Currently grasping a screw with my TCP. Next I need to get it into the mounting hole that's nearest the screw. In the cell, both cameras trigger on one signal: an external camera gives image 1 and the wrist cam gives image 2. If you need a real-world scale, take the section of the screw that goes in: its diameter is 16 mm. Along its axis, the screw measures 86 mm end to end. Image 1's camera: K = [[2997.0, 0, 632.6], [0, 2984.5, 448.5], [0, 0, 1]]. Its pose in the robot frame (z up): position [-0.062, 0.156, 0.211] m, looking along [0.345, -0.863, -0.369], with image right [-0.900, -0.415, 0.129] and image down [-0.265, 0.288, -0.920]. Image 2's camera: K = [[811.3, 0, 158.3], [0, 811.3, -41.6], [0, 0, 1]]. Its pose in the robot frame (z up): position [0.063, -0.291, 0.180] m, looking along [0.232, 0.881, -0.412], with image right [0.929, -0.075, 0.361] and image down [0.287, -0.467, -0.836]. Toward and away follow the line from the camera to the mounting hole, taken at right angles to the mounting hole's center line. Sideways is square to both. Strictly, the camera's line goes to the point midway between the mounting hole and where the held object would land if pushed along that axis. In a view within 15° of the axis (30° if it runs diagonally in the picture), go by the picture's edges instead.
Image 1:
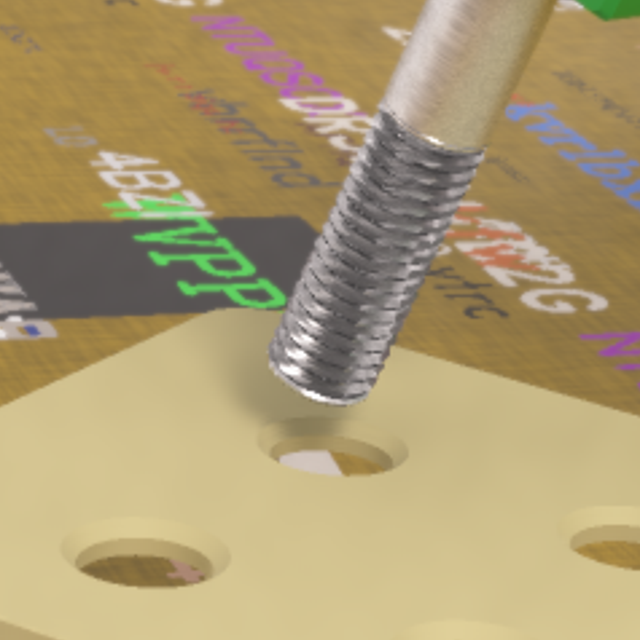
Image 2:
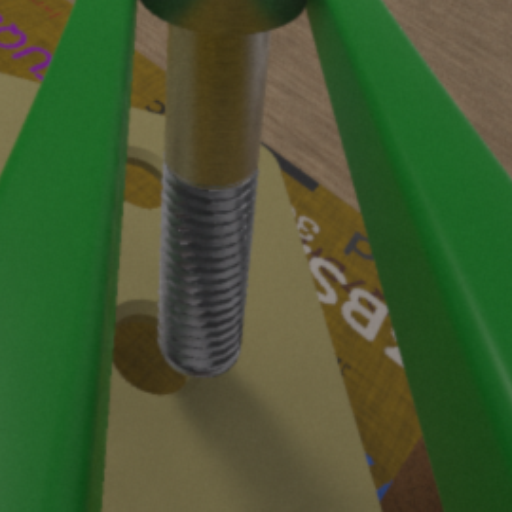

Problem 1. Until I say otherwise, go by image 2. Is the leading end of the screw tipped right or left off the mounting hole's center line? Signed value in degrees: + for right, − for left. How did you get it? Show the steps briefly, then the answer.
Leading end at (199, 342)
50 mm back along its center line: (213, 126)
If it were straight, that would be at (317, 144)
The difference has a component of 98.3 px left
At about 6.38 px/mm, that's 98.3 / 6.38 = 15.4 mm
Its back end leans asin(15.4 / 50) = 18° that way, so its leading end points right
Answer: +18
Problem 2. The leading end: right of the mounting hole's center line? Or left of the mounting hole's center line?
right
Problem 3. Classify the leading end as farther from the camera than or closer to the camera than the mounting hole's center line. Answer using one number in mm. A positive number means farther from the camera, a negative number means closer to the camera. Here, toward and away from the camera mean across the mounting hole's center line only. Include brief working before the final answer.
Image 2: leading end at (199, 342), mounting hole at (154, 346)
Image 1: leading end at (317, 374), mounting hole at (332, 445)
Let g be the gap along the axis, d the offset away from image 2's camera, and s the offset to the right in image 2
s ≈ 6.9 mm
In image 2 it looks 4.9 mm out along the axis: 0.68 g + 0.73 d - 0.02 s = 4.9
In image 1 it looks 9.8 mm out along the axis: 0.93 g - 0.2 d + 0.32 s = 9.8
Solving: g = 8.0 mm, d = -0.6 mm
Answer: -0.6
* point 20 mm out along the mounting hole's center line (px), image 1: (346, 311)
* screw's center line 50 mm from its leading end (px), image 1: (454, 80)
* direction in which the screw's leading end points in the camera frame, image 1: [-0.41, 0.77, 0.49]
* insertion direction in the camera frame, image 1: [-0.13, 0.92, 0.37]
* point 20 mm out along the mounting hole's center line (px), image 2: (193, 276)
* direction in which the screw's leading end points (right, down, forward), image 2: [-0.02, 0.90, 0.44]
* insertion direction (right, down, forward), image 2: [-0.36, 0.84, 0.41]
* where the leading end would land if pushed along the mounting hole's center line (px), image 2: (183, 369)
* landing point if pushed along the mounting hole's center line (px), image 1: (312, 427)
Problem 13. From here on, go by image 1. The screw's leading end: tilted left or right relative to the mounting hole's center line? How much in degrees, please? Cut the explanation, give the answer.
left, 17°
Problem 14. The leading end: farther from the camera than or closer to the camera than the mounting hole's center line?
farther
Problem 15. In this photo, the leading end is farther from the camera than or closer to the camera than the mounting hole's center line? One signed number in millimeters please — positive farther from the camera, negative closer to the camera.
+6.2
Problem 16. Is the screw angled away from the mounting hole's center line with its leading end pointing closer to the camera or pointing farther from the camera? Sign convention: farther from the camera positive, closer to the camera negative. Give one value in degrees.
+11
